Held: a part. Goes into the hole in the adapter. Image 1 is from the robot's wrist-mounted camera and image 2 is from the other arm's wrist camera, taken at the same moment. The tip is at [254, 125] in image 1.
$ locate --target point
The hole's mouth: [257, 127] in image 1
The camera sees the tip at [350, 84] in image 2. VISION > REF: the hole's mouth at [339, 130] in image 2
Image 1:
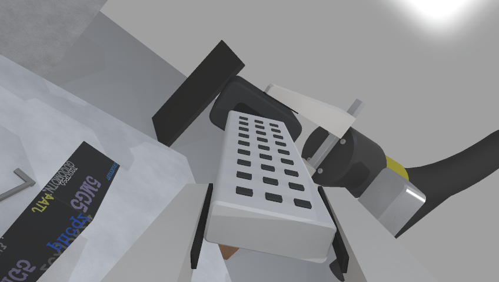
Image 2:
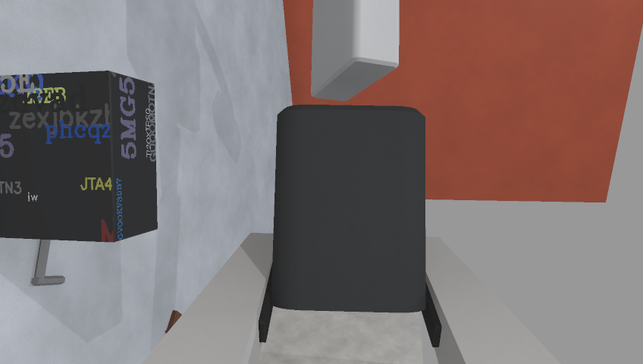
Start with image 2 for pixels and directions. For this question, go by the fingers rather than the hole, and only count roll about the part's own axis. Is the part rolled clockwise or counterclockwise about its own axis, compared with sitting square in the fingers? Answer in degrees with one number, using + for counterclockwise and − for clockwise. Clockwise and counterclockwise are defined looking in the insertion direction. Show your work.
Across its tip, its midline runs from [331, 81] to [368, 86]
Square in the fingers, that would run from [333, 80] to [365, 87]
So it's rolled about 12° clockwise
=> -12
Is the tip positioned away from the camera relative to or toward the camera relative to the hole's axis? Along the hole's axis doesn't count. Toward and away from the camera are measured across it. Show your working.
Image 2: tip at [350, 84], hole at [339, 130]
Image 1: tip at [254, 125], hole at [257, 127]
Let g be the gap along the axis, d the offset away from image 2's camera, and s the offset to the right in image 2
s ≈ 2.7 mm
In image 2 it looks 13.6 mm out along the axis: 0.98 g - 0.21 d = 13.6
In image 1 it looks -1.2 mm across the axis (right is positive): -0.7 d + 0.71 s = -1.2
Solving: g = 14.8 mm, d = 4.5 mm
=> away
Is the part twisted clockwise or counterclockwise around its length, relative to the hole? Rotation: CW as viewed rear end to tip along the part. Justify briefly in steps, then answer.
Across its tip, its midline runs from [331, 81] to [368, 86]
Matched to the hole, that would run from [329, 83] to [370, 84]
So it's rolled about 20° counterclockwise
=> counterclockwise
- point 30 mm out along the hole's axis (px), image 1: [259, 140]
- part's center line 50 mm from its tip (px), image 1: [258, 151]
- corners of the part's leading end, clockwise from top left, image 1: [230, 111], [283, 123], [278, 140], [226, 128]
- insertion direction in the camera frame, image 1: [-0.02, -0.29, 0.96]
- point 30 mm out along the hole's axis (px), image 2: [341, 27]
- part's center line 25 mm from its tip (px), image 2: [351, 2]
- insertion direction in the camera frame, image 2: [-0.02, 1.00, -0.10]
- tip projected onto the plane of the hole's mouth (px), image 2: [349, 134]
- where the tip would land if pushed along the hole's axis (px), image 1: [254, 120]
